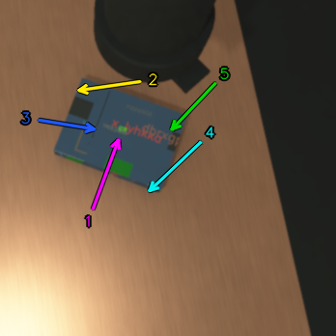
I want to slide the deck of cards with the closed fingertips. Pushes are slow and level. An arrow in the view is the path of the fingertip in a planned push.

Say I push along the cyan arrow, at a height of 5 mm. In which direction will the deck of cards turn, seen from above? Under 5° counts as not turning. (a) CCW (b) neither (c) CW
c
